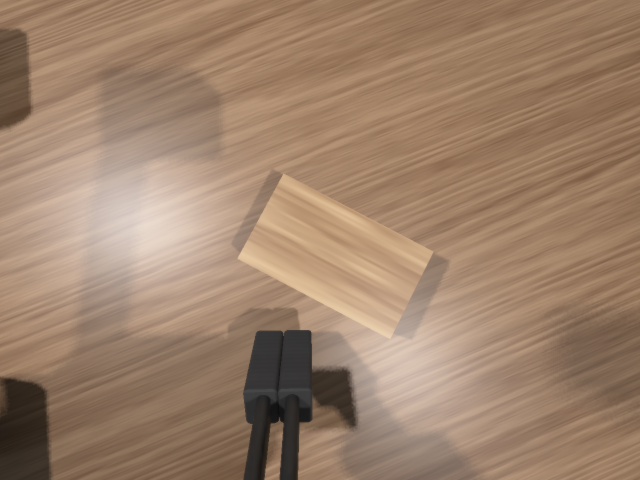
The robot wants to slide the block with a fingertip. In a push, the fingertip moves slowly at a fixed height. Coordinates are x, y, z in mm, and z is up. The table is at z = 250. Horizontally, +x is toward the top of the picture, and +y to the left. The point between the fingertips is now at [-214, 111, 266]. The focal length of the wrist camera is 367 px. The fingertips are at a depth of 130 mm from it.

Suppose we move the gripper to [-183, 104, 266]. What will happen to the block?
It slides, and turns clockwise by about 15° (seen from above).
